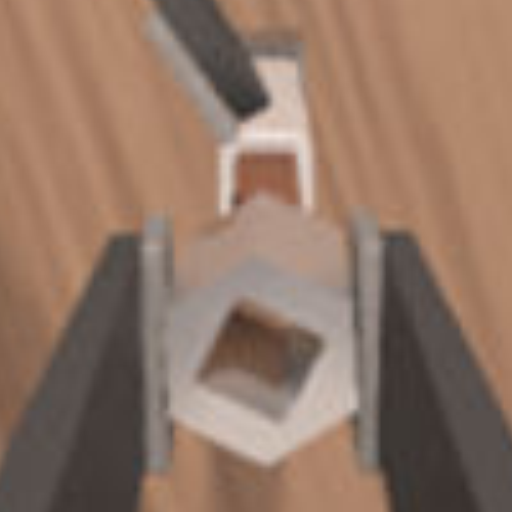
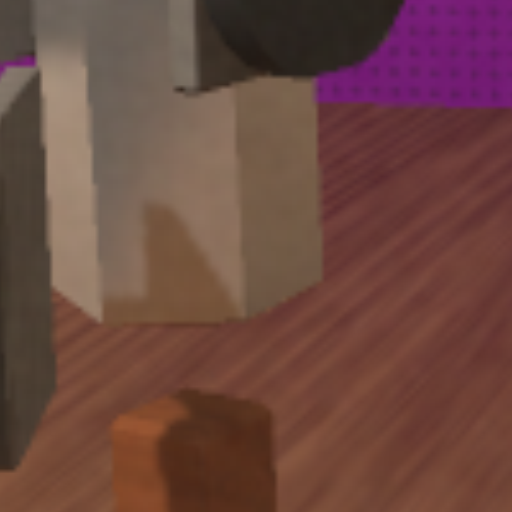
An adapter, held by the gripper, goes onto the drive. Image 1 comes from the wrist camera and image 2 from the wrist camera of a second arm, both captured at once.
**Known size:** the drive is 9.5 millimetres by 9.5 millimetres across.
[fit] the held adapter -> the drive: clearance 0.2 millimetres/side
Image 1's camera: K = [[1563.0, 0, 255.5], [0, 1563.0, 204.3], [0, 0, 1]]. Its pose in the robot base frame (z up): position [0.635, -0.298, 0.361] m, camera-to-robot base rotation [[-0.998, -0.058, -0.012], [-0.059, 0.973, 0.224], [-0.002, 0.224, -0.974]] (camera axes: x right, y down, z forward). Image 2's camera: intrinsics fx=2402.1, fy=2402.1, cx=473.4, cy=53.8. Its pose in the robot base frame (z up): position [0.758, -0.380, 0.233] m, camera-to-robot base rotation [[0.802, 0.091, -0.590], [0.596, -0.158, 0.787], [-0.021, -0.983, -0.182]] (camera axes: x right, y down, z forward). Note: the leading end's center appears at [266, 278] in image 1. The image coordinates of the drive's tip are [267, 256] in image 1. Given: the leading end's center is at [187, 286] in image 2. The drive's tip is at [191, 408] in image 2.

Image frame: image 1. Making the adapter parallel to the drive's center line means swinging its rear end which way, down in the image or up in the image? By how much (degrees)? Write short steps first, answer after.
Leading end at [266, 278]
30 mm back along its center line: [261, 346]
If it were straight, that would be at [268, 358]
The difference has a component of 12.1 px up in the image
At about 9.5 px/mm, that's 12.1 / 9.5 = 1.3 mm
Its rear end leans asin(1.3 / 30) = 2° that way, so its leading end points down in the image
Final answer: down, 2 degrees
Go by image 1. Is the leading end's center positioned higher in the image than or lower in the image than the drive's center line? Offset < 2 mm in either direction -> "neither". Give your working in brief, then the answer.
Leading end at [266, 278], drive at [267, 256]
Gap along the axis ≈ 10.0 mm
Pushed straight on, it lands at [266, 256]
Its miss has a component of 0.2 px down in the image
Scale that way ≈ 7.71 px/mm
Offset = 0.2 / 7.71 = 0.0 mm
Final answer: neither
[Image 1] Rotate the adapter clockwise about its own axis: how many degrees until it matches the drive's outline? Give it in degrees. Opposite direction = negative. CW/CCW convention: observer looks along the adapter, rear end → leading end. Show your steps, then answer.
Across its leading end, its midline runs from [191, 240] to [341, 314]
Matched to the drive, that would run from [183, 278] to [350, 277]
So it's rolled about 27° clockwise
Final answer: -27
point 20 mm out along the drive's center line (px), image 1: [268, 301]
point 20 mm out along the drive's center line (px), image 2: [180, 162]
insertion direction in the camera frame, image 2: [0.02, 0.98, 0.18]
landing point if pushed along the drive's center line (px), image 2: [193, 408]
